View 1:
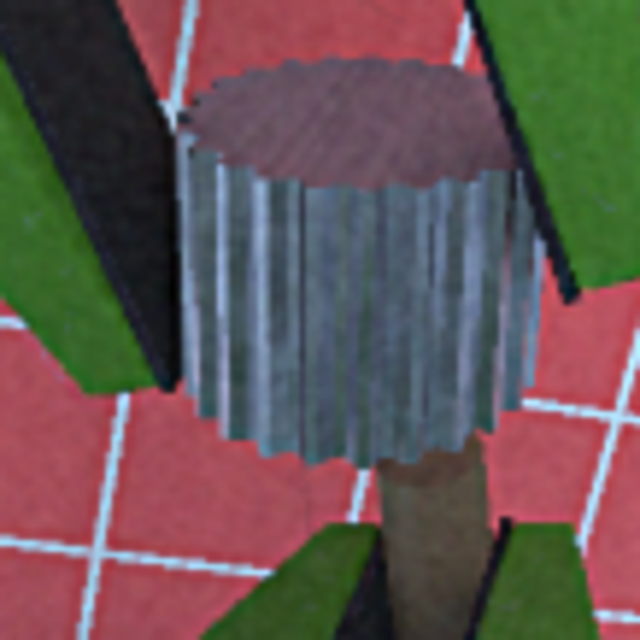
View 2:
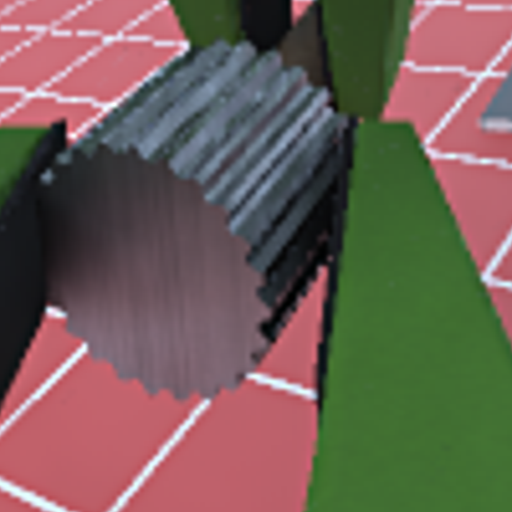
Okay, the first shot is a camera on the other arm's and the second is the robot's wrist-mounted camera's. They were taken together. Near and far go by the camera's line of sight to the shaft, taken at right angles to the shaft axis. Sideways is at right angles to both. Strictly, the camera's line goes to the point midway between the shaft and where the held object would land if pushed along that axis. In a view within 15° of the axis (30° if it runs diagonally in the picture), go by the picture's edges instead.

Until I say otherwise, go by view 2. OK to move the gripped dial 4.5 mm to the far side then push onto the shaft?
No. Tilt the gripped dial's tail end 6° right and 4° to the near side, pivoting on its leading end. Then make that move, and guide it straight on.
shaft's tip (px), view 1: (429, 453)
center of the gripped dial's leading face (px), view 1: (365, 362)
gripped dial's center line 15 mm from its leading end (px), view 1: (370, 153)
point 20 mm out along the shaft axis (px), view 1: (401, 197)
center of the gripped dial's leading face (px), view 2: (251, 152)
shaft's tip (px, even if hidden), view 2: (265, 128)
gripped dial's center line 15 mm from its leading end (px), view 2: (160, 253)
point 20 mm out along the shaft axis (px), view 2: (181, 254)
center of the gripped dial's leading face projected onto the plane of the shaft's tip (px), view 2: (287, 98)
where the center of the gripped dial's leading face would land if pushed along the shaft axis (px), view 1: (380, 486)
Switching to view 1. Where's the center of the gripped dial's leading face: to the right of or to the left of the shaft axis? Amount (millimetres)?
left, 3.5 mm
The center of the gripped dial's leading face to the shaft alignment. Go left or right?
right
